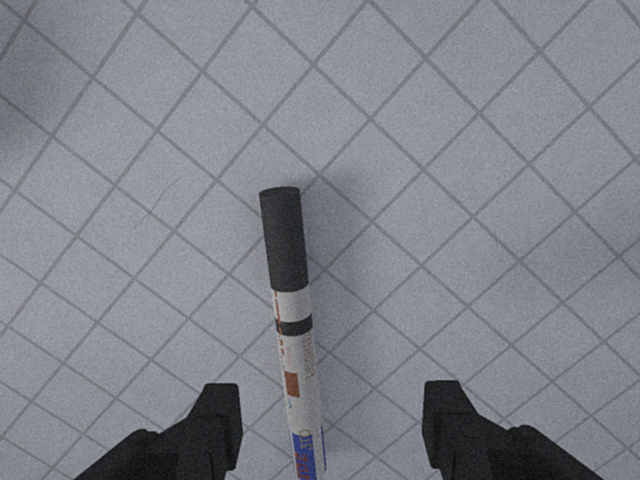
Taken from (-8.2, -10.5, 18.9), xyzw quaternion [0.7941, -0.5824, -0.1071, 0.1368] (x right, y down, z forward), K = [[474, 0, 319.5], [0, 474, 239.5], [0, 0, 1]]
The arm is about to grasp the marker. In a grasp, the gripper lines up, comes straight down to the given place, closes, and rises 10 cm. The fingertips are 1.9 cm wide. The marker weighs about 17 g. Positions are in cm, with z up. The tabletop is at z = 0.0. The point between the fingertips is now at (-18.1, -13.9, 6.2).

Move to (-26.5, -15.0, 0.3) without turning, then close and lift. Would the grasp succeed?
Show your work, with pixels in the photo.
Open fingertips: (240, 465) and (358, 464)
Their height above the table: 0.3 cm
Way in: clear.
The fingers overlap it by 1.3 cm from their tips.
Width at the pads: 1.5 cm
Once gripped, the pads press on it head-on.
Weight: about 17 g
Center of mass: (296, 344), 6.8 cm horizontally from the middle of where it's gripped
The pads can hold that.
Answer: Yes.
